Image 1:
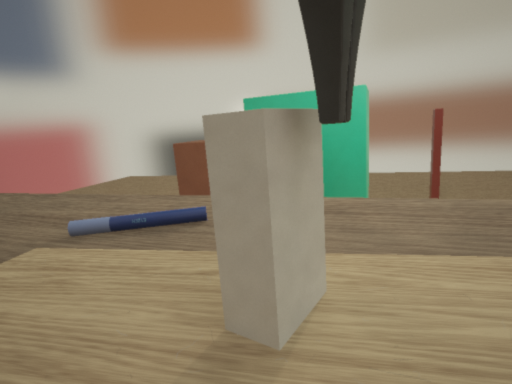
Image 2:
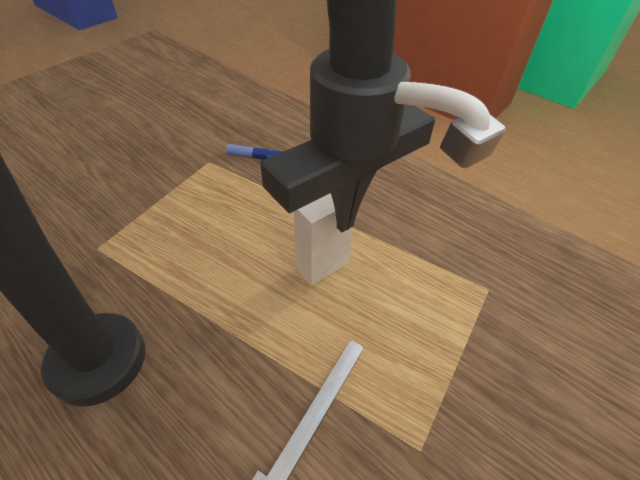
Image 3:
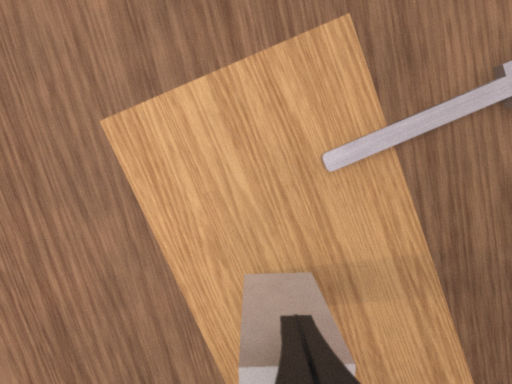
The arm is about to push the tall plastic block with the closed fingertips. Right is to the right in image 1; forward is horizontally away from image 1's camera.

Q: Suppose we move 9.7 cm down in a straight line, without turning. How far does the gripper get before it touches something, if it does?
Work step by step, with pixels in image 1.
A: Path of the gripper's tip: (335, 123) to (339, 327)
Height above the table: 9.7 cm to 0.0 cm
After 7.0 cm, the body of the gripper hits the tall plastic block at (320, 108).
Answer: About 7.0 cm
